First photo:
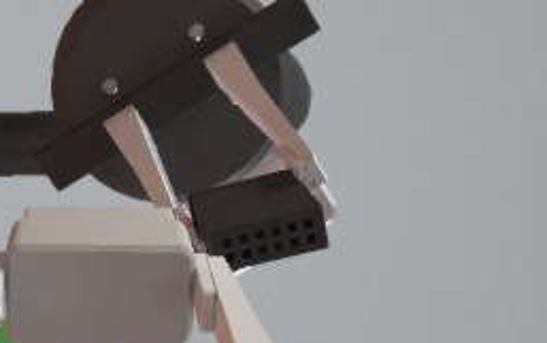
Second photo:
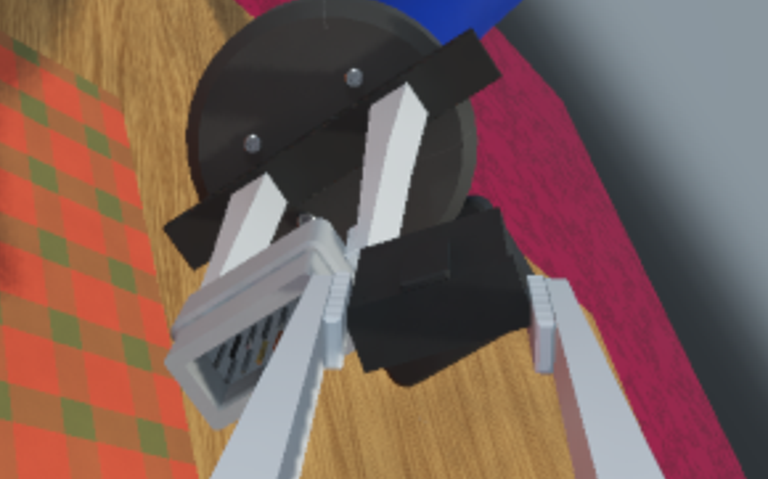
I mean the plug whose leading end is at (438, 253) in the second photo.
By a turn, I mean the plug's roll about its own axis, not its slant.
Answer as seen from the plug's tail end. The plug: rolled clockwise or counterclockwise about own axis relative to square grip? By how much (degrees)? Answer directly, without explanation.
19° counterclockwise
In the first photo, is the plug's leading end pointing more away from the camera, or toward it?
Toward
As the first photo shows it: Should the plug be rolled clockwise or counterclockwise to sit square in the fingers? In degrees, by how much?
19° counterclockwise
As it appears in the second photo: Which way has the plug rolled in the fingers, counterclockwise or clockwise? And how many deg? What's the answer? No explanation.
19° counterclockwise
